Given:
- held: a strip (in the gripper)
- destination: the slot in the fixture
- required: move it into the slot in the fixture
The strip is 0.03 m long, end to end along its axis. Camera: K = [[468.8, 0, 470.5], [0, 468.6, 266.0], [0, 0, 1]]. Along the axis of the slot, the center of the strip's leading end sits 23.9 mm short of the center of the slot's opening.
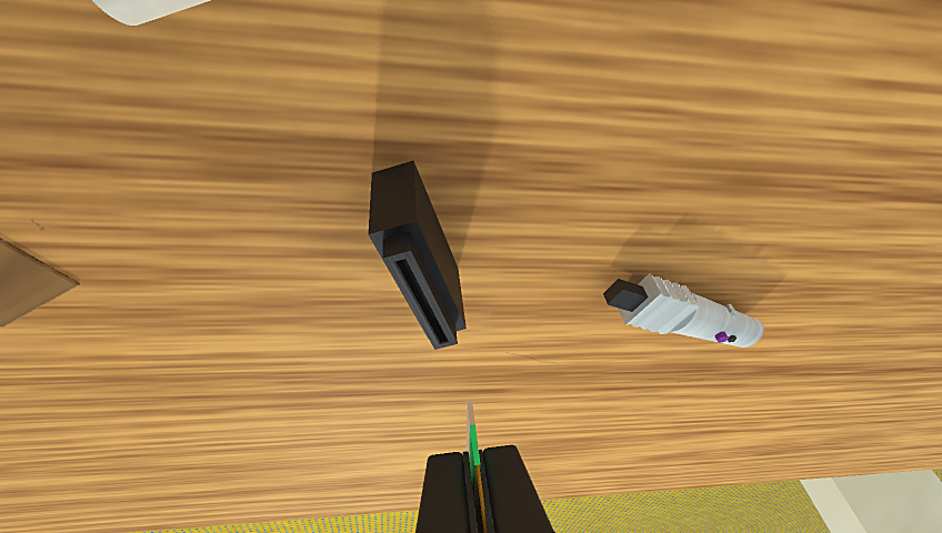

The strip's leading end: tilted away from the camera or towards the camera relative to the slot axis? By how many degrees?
0°
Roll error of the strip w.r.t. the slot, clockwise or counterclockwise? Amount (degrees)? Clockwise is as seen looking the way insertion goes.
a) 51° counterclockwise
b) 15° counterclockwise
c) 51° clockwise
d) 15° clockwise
d
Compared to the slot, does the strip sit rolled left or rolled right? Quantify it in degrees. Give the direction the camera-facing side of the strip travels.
Right, 15°
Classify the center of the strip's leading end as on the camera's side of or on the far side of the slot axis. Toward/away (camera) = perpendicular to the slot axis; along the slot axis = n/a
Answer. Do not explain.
Far side
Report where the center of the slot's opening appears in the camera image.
(424, 306)
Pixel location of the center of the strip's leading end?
(468, 437)
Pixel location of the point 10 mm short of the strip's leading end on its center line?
(475, 497)
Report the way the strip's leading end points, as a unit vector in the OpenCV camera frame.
[-0.11, -0.71, 0.70]
